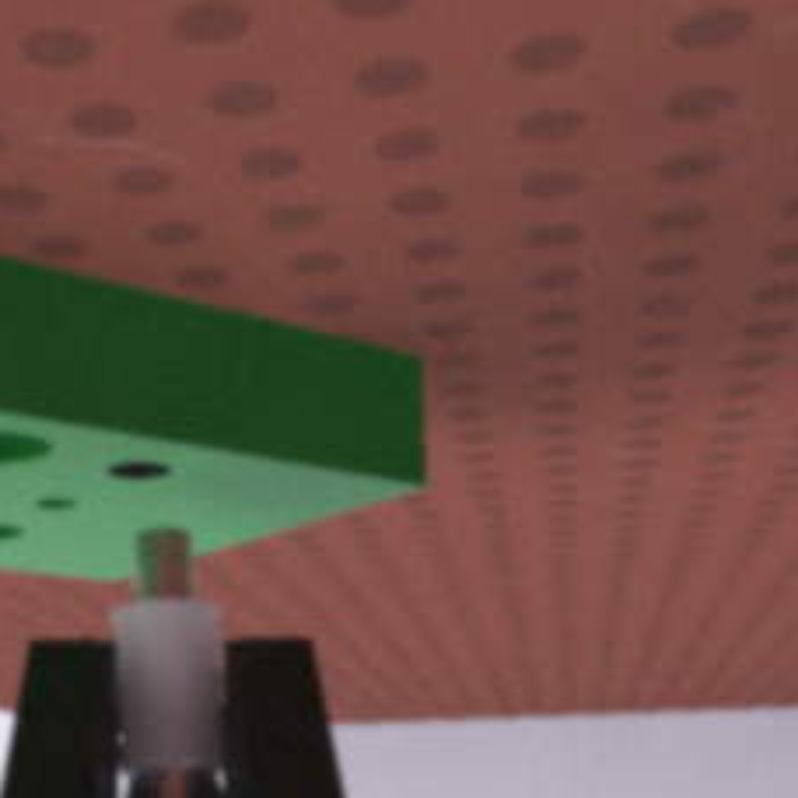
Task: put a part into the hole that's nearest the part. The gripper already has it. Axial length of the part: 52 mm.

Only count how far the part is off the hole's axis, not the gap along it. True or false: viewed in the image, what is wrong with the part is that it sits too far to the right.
True

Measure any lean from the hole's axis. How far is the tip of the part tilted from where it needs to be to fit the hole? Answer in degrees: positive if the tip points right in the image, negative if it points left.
-2°

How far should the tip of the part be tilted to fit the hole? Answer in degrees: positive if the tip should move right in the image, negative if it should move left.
+2°
